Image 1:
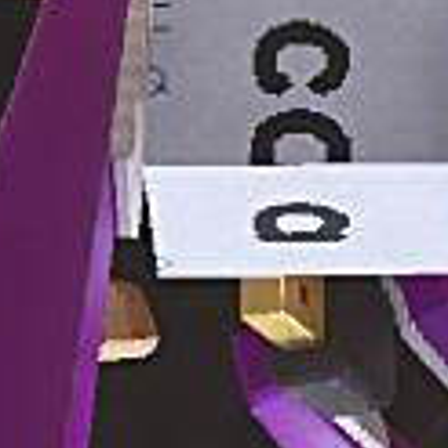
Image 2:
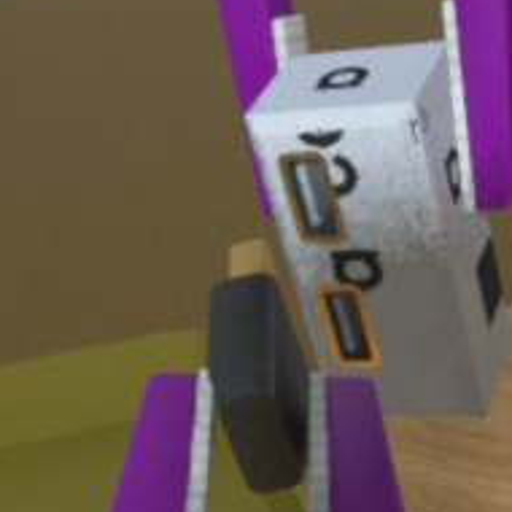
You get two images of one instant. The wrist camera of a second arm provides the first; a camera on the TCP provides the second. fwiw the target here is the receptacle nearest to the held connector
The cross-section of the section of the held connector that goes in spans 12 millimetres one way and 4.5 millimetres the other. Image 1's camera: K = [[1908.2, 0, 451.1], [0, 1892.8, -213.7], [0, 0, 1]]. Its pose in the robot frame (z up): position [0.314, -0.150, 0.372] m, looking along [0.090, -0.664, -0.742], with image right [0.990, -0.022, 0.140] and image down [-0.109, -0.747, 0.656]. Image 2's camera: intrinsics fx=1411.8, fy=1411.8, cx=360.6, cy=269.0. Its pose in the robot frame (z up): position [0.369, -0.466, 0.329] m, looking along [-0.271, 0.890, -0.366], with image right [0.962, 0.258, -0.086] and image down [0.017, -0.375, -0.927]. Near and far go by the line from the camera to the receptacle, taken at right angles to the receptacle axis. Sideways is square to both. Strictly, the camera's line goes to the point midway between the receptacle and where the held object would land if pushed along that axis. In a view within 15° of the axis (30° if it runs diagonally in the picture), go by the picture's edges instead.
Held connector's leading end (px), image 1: (261, 254)
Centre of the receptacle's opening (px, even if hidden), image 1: (257, 152)
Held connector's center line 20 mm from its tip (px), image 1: (329, 312)
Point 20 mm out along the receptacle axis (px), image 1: (261, 248)
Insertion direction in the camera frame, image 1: [0.06, -0.62, -0.78]
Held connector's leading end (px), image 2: (260, 277)
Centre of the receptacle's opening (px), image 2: (312, 198)
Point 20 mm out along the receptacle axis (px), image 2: (263, 274)
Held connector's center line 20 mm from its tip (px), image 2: (260, 374)
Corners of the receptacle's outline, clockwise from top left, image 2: (284, 160), (318, 158), (339, 235), (306, 237)
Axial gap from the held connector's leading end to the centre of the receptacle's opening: 0.021 m
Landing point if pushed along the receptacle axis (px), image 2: (311, 197)
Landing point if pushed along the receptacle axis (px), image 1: (257, 154)

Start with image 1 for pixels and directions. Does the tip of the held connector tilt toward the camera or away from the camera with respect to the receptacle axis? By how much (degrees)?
Toward, 4 degrees

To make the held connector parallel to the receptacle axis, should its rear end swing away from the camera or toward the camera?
Toward

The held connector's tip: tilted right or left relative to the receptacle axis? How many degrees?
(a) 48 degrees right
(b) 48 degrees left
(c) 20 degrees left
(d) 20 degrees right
c

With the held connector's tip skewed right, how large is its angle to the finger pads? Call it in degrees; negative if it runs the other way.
-1

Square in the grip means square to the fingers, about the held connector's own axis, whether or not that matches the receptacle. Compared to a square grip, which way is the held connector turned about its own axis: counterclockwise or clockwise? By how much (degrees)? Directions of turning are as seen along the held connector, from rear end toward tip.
Counterclockwise, 17 degrees
